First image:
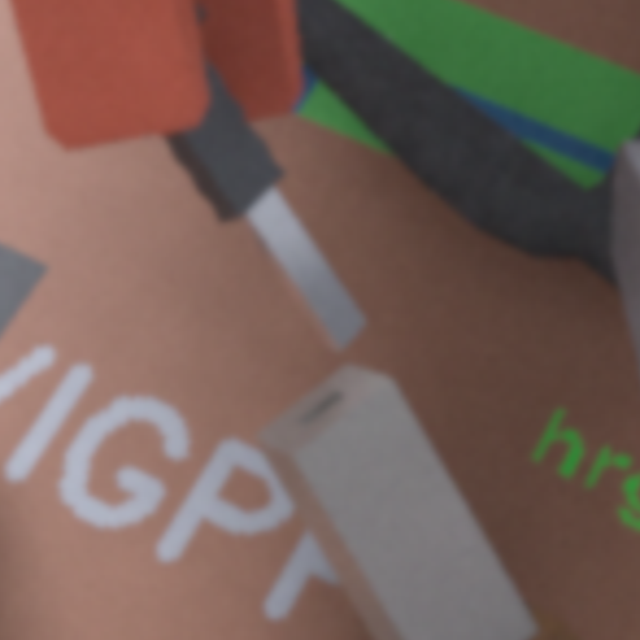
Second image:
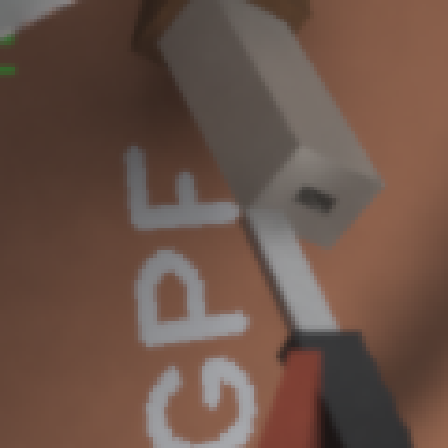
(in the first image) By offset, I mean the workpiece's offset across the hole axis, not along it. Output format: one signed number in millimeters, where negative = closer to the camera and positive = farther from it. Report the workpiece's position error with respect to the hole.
4

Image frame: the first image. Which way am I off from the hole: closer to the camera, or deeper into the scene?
Deeper into the scene.

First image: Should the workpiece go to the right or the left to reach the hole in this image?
The left

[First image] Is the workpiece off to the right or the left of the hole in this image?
The right

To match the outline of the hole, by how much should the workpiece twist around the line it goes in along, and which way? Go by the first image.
Clockwise, 17.1°.

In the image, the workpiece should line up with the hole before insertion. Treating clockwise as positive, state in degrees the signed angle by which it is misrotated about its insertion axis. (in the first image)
-17.1°

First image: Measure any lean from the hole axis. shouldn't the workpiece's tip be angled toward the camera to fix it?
no

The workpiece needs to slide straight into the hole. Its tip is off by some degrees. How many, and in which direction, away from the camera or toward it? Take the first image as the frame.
3.0 degrees, toward the camera.

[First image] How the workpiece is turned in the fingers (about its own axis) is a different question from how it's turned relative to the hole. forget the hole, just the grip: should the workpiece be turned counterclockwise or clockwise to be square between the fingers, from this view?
counterclockwise

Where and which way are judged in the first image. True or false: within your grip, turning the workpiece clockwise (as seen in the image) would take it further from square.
True

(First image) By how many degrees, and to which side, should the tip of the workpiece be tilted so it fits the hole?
3.9° to the left

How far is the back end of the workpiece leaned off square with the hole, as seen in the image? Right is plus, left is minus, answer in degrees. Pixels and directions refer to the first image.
-3.9°

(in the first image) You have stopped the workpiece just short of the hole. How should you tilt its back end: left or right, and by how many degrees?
Right, 3.9°
